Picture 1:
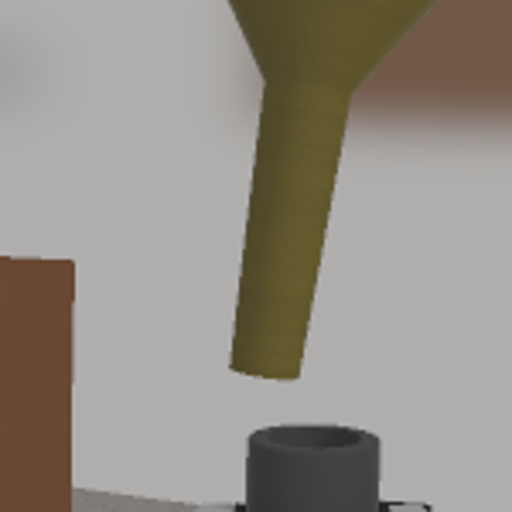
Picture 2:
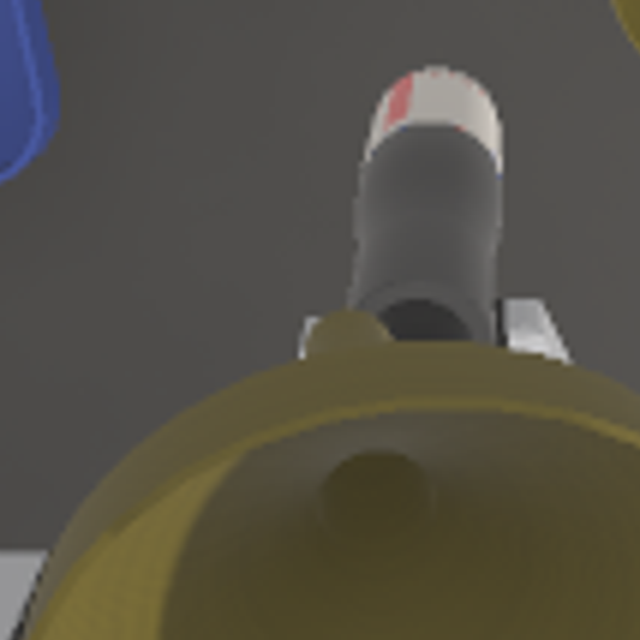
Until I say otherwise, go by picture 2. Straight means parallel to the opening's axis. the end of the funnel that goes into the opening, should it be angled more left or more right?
right
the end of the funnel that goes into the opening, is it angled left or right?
left
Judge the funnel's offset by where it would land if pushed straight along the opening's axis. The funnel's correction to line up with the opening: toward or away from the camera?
Away
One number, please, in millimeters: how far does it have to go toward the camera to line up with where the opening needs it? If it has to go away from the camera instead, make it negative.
-2 mm
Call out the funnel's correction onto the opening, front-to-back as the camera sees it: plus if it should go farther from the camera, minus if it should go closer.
+2 mm
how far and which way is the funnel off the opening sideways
8 mm left
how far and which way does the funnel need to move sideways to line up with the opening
8 mm right
